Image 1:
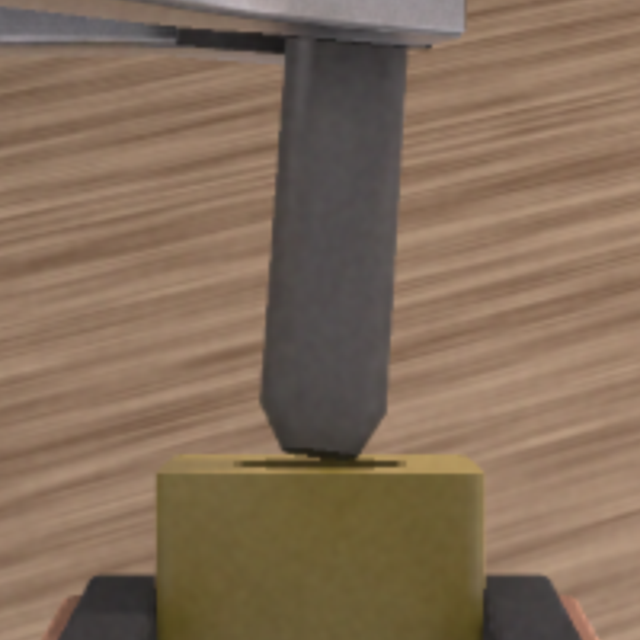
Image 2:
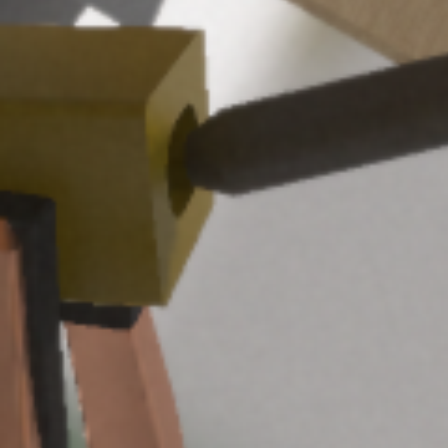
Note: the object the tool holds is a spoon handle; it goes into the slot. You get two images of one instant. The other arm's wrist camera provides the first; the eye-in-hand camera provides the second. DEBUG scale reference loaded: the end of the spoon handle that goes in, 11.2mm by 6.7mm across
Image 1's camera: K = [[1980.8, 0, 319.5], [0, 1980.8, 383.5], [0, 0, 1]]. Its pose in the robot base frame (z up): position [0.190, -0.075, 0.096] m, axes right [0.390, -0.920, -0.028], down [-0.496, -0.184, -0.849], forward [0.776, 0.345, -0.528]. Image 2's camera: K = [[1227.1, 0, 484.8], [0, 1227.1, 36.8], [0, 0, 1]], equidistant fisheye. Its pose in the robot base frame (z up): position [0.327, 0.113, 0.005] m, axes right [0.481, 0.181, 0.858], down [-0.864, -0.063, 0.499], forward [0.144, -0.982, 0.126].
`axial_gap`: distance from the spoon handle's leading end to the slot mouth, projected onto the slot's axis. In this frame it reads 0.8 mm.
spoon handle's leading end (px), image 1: (320, 454)
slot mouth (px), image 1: (319, 463)
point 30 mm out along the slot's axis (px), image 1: (319, 112)
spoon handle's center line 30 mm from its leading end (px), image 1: (342, 122)
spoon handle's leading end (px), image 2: (191, 160)
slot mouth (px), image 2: (183, 160)
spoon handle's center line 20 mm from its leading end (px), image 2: (373, 116)
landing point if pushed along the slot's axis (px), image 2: (184, 160)
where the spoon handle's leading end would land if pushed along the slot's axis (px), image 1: (320, 463)
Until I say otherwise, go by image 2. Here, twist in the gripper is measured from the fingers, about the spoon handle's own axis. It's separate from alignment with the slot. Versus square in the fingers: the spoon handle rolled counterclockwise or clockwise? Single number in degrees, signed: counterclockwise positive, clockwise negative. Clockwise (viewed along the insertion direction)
-15.7
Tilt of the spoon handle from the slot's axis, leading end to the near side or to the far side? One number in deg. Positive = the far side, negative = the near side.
2.1
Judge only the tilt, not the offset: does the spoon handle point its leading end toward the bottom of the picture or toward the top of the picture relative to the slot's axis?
down
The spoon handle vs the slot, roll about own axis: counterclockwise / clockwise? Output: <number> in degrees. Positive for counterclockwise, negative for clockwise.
17.3
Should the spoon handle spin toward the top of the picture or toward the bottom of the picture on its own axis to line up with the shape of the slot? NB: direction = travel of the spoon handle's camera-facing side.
up
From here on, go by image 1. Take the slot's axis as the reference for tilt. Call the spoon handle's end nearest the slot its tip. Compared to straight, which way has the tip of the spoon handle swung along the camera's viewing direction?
Toward the camera
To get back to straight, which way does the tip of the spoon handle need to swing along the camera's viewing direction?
Away from the camera
